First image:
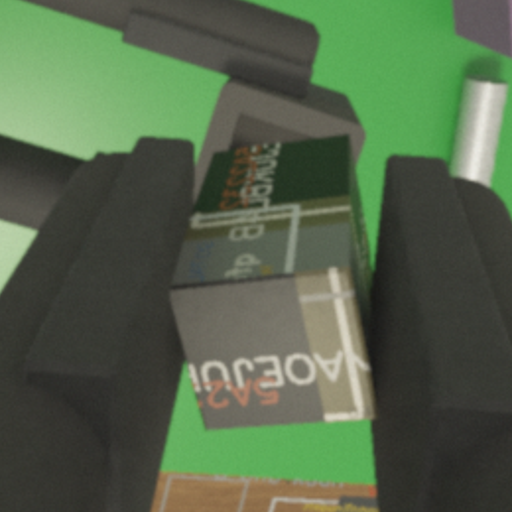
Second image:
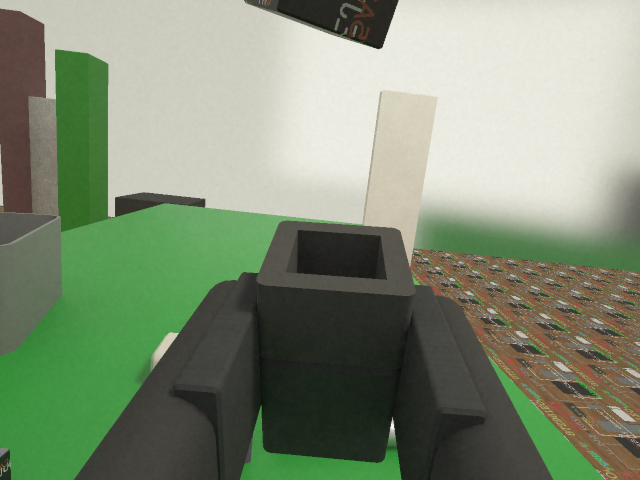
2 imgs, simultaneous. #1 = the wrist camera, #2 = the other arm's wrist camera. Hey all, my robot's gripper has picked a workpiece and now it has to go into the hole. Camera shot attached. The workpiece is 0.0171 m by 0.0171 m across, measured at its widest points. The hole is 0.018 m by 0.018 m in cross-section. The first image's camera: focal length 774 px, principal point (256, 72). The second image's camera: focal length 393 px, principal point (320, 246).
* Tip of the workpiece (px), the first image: (293, 202)
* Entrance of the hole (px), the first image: (272, 175)
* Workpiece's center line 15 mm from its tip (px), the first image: (284, 271)
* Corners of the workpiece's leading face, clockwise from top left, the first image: (214, 150), (349, 132), (371, 252), (242, 266)
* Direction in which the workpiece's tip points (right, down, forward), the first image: [0.11, -0.35, 0.93]
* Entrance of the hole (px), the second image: (337, 252)
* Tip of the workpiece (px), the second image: (309, 25)
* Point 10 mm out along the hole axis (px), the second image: (340, 204)
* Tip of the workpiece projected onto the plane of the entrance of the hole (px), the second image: (304, 245)
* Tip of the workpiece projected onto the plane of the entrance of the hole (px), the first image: (294, 143)
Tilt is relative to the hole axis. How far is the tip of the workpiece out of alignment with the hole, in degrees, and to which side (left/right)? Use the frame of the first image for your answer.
4 degrees, right
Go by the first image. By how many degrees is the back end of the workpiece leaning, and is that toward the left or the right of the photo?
4°, toward the left.
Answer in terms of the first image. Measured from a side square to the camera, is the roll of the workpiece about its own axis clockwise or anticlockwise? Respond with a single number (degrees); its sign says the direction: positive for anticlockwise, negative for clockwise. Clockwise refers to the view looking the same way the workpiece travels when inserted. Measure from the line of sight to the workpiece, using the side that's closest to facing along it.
17
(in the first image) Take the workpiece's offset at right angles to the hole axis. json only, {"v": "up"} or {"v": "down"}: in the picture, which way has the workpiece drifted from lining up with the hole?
{"v": "up"}
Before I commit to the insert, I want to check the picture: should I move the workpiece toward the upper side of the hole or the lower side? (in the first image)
Move it toward the lower side in the picture.
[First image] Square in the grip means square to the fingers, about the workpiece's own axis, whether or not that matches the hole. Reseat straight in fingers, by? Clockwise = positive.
+14°
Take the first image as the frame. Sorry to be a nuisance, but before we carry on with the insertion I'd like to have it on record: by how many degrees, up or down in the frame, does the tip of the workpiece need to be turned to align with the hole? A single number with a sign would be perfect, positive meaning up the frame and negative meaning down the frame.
-15°
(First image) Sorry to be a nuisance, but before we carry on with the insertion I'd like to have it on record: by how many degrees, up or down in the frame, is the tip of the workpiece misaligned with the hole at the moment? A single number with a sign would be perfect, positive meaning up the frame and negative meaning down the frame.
+15°
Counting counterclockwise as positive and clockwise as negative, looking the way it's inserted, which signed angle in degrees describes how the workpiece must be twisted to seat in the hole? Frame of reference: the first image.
-29°
